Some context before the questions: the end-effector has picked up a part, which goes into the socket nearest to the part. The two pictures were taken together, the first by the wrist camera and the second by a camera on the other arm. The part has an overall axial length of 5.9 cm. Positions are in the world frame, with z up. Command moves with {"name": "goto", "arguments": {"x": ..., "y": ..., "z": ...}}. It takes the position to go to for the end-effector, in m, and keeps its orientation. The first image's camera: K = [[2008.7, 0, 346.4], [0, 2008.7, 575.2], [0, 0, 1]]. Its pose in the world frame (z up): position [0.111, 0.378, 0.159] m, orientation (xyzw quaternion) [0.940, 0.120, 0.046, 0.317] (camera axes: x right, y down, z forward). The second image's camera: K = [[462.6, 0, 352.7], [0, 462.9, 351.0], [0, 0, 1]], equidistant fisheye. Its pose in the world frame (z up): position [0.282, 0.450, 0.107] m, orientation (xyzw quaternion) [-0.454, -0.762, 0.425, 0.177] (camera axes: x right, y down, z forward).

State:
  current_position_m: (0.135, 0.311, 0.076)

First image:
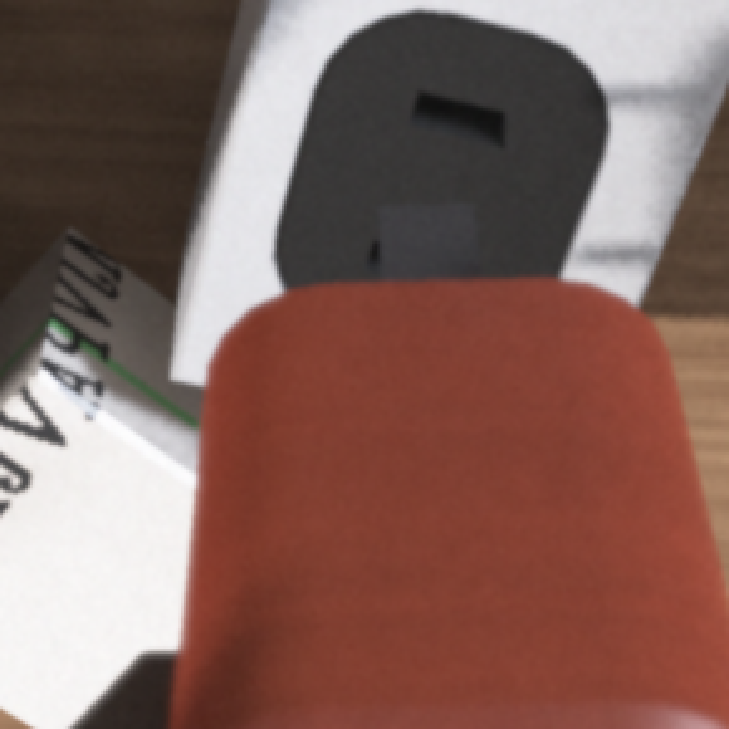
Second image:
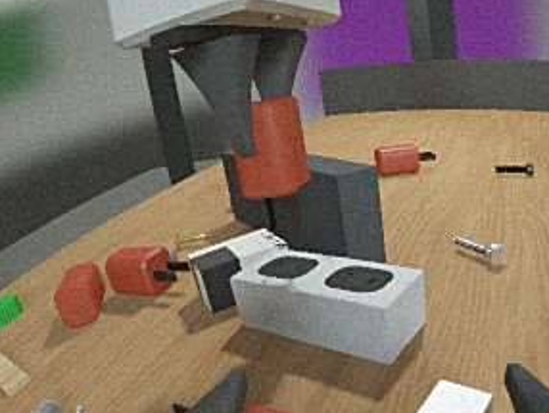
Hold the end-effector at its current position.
{"name": "goto", "arguments": {"x": 0.135, "y": 0.311, "z": 0.076}}
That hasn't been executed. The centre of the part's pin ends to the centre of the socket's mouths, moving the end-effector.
{"name": "goto", "arguments": {"x": 0.137, "y": 0.310, "z": 0.058}}
